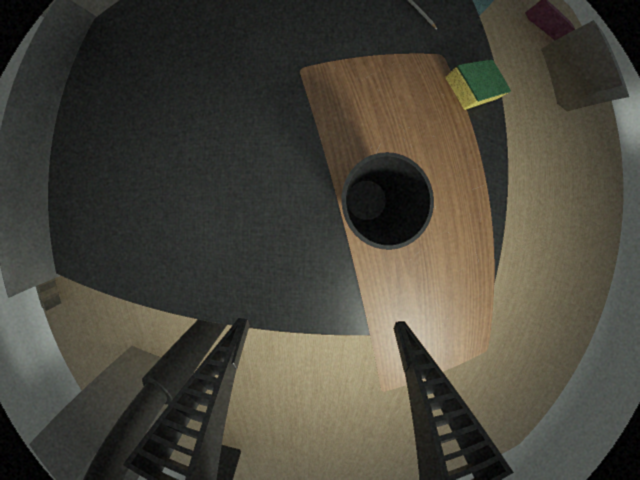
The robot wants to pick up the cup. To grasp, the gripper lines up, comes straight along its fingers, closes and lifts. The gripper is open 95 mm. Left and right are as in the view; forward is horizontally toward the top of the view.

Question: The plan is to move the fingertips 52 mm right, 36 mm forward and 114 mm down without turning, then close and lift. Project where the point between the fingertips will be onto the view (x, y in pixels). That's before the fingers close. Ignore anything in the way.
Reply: [370, 239]

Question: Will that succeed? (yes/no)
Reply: no
